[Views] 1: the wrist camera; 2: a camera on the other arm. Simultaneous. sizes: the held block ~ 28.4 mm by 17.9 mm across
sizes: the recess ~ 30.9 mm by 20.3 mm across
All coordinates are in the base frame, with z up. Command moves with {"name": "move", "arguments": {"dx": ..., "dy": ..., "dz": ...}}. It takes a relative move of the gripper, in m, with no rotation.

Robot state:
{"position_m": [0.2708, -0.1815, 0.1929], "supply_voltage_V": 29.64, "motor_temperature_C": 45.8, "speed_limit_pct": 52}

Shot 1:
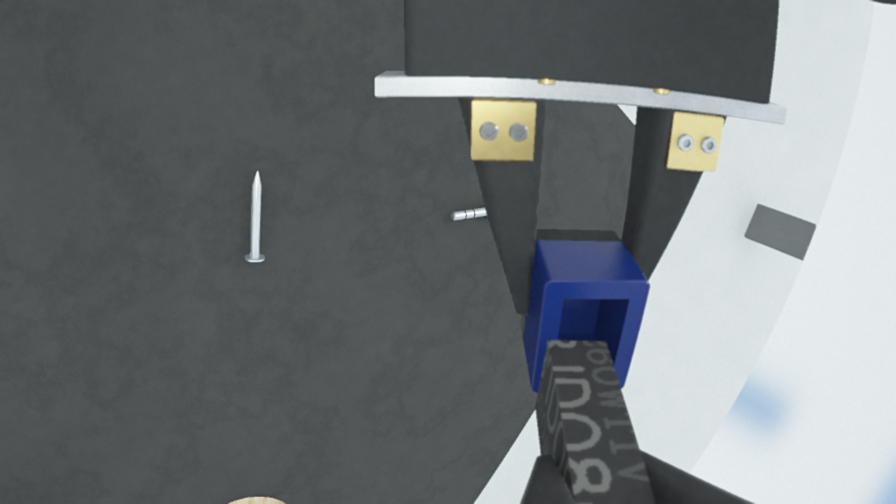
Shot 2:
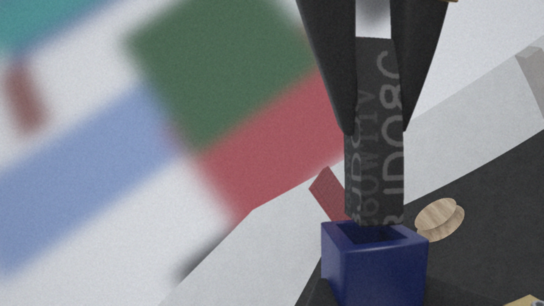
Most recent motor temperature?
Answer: 45.8 C
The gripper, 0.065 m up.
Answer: {"name": "move", "arguments": {"dx": 0.0000, "dy": 0.0000, "dz": 0.0650}}
